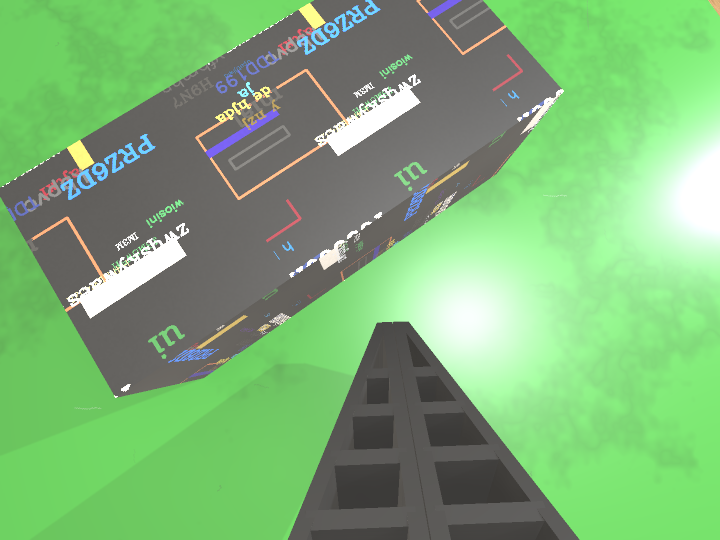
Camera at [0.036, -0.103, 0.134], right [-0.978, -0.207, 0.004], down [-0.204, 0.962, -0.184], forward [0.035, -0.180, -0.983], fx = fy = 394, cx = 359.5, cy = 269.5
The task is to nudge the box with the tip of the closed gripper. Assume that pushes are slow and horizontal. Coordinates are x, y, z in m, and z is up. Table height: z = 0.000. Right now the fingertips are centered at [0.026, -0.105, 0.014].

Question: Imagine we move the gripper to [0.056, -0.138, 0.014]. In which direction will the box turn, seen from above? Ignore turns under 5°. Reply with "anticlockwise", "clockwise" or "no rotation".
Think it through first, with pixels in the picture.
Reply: The push goes from [392, 344] to [320, 220].
In the picture, it goes mostly up.
The center of mass is at [302, 180]. Projected to the push's height, it's at [306, 192].
The push's line passes through the center of mass.
Pushing up, through the center of mass, slides it with almost no turn.
Answer: no rotation

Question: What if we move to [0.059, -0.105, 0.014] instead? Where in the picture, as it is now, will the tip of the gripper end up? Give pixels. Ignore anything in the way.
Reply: [287, 321]

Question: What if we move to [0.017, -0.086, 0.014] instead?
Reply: [408, 417]

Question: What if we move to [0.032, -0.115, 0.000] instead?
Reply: [376, 309]

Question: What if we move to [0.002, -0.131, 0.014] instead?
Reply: [484, 275]

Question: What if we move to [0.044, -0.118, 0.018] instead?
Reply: [341, 288]
